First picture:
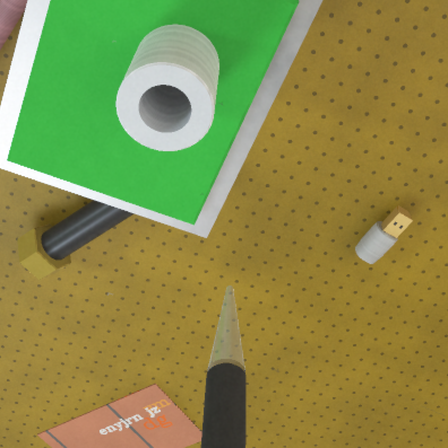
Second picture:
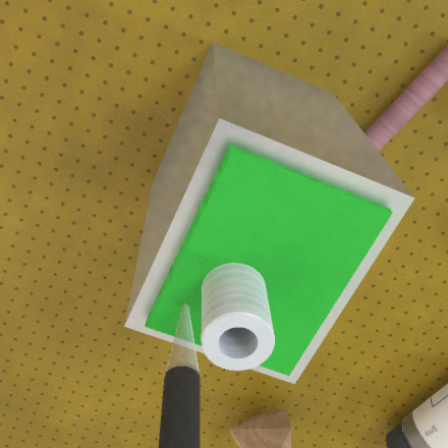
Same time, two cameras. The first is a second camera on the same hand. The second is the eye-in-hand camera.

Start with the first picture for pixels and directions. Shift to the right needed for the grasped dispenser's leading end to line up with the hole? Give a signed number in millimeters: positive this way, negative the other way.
-16
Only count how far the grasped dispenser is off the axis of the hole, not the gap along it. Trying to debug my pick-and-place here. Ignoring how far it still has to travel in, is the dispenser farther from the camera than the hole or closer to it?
Farther
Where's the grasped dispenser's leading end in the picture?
(229, 288)
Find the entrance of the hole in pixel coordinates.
(165, 109)
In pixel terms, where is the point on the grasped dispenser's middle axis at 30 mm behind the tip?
(224, 430)
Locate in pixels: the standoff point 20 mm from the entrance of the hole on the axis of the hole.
(150, 161)
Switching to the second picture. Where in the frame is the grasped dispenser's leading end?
(185, 306)
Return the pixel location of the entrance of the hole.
(238, 343)
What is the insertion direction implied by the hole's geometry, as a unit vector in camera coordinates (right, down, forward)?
[0.01, -0.41, 0.91]
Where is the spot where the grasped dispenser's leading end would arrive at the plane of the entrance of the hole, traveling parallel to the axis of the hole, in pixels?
(187, 253)
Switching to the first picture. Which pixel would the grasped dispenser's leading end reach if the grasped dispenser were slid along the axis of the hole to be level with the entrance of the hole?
(232, 223)
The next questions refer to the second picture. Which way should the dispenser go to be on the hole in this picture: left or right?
right
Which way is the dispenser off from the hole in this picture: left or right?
left
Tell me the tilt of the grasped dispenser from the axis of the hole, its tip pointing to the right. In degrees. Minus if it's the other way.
0
